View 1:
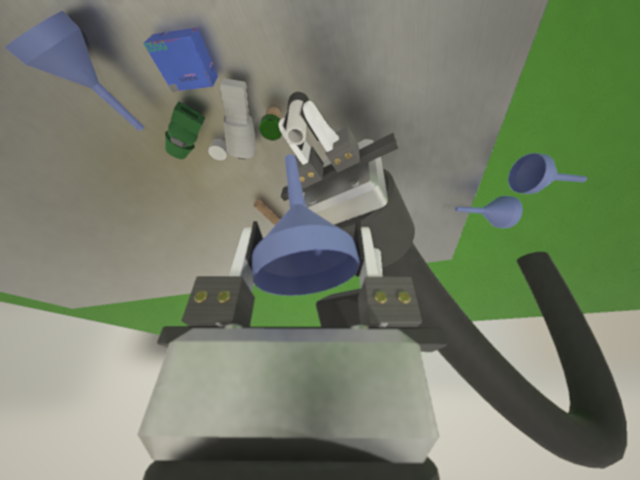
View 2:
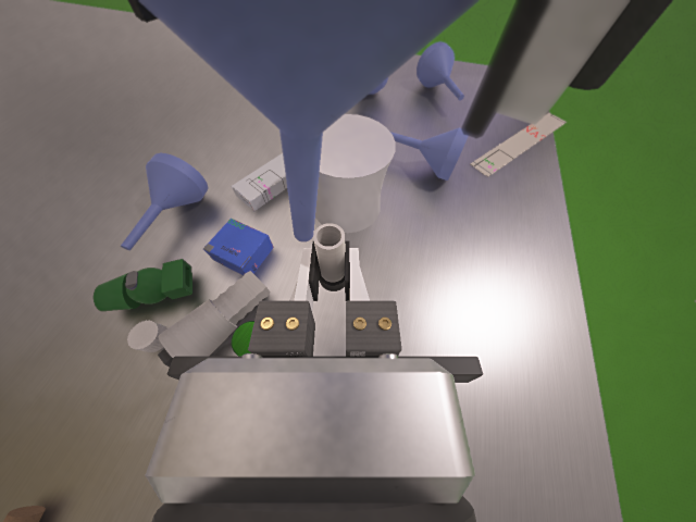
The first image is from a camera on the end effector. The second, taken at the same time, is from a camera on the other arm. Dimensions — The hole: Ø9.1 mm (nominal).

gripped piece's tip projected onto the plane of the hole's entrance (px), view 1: [291, 148]

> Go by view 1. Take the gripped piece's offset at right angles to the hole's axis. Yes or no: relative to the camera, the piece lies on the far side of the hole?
Yes

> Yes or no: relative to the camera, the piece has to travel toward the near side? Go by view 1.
Yes
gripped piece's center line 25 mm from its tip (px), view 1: [294, 188]
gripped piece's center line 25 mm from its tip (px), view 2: [302, 179]
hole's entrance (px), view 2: [329, 236]
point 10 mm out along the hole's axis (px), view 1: [294, 146]
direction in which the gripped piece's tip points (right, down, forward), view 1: [-0.16, -0.83, 0.53]
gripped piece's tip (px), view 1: [290, 158]
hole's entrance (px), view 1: [295, 136]

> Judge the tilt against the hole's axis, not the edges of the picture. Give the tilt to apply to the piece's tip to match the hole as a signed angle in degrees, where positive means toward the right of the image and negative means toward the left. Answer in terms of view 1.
+10°

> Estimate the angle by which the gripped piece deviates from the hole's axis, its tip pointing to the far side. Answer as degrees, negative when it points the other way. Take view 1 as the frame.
2

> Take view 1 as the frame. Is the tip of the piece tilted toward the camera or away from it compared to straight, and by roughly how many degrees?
Away from the camera, 2°
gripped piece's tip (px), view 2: [303, 233]
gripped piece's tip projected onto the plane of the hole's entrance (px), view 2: [307, 248]
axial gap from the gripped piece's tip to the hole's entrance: 9.4 mm
